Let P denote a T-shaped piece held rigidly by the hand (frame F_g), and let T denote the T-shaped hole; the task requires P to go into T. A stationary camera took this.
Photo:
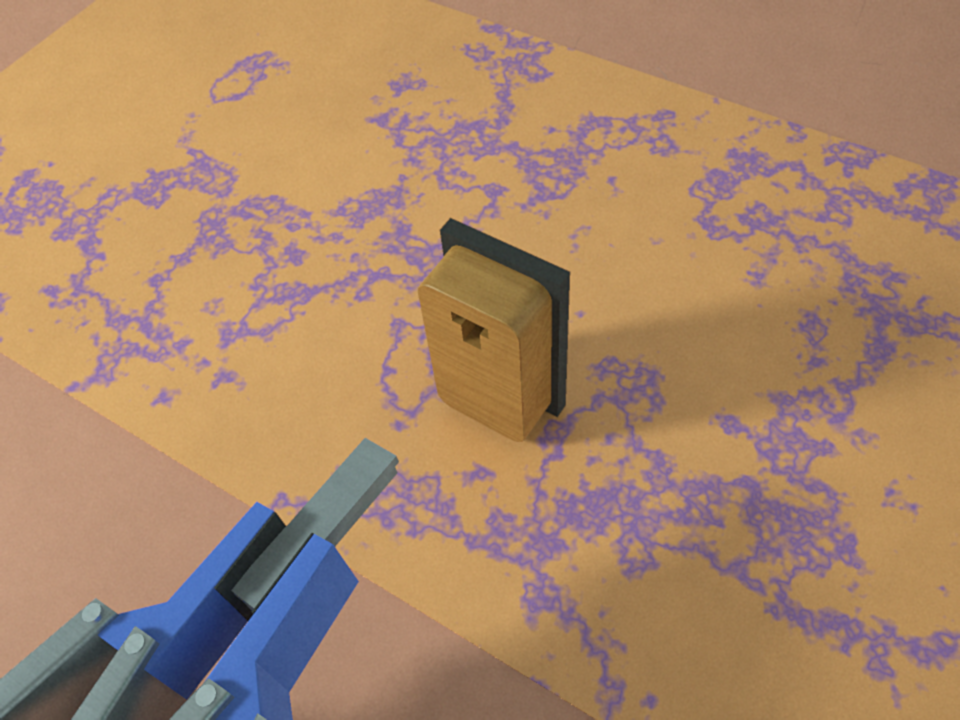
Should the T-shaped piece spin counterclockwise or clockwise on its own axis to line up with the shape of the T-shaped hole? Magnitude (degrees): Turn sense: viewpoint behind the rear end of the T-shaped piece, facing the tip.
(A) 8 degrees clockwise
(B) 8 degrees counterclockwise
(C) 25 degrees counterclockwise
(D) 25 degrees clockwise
A

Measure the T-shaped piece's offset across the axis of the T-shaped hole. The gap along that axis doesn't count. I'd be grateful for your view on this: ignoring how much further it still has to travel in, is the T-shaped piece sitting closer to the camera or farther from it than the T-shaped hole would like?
closer

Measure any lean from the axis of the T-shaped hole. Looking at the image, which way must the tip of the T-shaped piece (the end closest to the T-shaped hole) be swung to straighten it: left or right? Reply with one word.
left

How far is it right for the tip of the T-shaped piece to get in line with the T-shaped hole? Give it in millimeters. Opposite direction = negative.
-3
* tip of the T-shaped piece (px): (385, 457)
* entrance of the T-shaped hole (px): (470, 333)
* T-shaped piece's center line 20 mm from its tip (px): (335, 516)
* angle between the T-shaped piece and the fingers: 4 degrees
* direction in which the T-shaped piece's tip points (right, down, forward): [0.59, -0.69, 0.42]
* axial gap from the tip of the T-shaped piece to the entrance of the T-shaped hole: 45 mm
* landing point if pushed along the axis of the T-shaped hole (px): (479, 337)
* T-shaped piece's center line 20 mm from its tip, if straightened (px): (338, 518)
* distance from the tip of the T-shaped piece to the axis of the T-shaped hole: 3 mm
